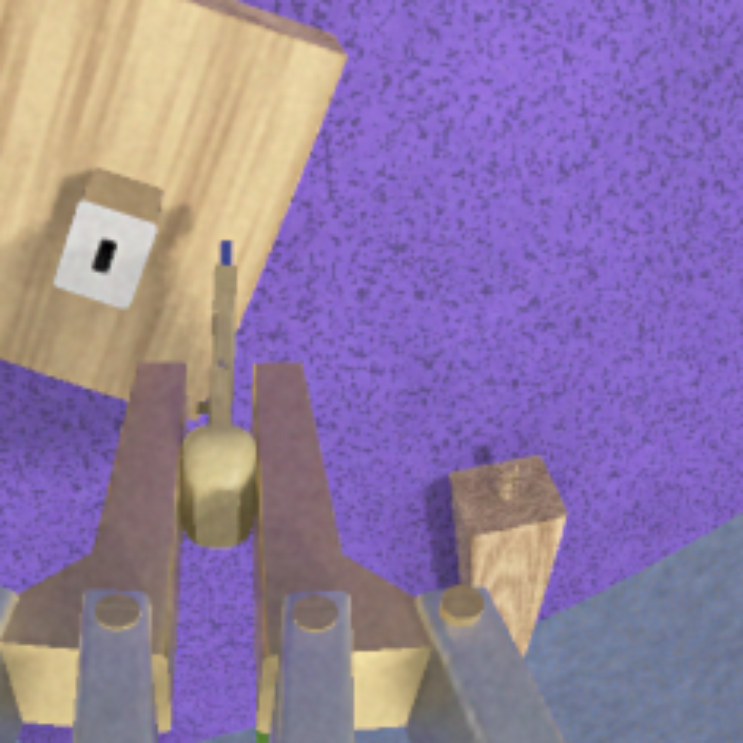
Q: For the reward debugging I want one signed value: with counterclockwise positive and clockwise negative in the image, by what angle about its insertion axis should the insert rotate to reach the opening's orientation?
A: -19.1°
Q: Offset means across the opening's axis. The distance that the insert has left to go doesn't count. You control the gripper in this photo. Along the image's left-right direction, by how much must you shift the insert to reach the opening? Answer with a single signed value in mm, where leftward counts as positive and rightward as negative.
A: +23.9 mm
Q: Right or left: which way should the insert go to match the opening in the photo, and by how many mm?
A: Left, 23.9 mm
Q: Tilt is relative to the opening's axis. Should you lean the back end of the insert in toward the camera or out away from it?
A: toward
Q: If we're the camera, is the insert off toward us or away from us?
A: toward us
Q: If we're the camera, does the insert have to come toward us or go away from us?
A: away from us
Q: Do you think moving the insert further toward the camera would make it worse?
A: Yes
